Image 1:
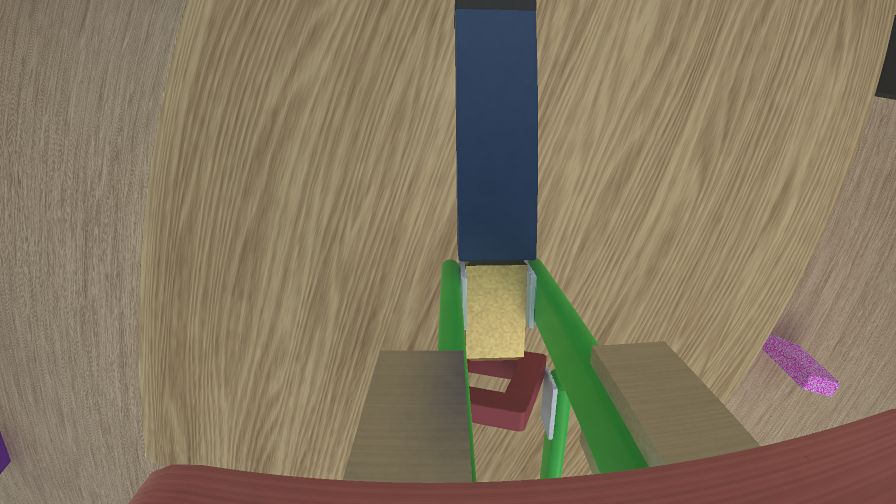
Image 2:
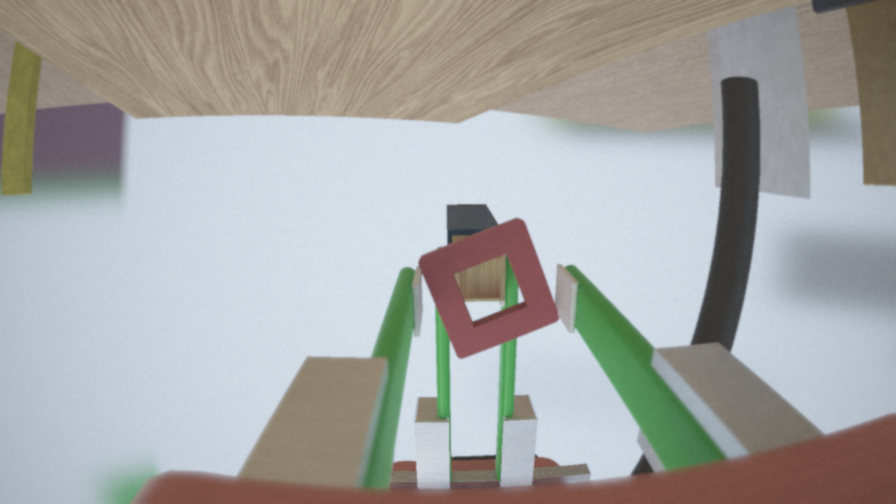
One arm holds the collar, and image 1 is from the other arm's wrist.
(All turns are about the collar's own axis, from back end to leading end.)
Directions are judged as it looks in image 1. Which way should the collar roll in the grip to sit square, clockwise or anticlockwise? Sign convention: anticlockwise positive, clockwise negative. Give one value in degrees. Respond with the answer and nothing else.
21

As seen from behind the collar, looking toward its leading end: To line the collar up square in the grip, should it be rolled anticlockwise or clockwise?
Clockwise

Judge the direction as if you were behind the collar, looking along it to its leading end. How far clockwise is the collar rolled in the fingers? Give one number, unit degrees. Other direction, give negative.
-21

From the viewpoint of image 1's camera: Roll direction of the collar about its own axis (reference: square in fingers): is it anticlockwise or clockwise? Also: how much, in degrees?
Clockwise, 21°
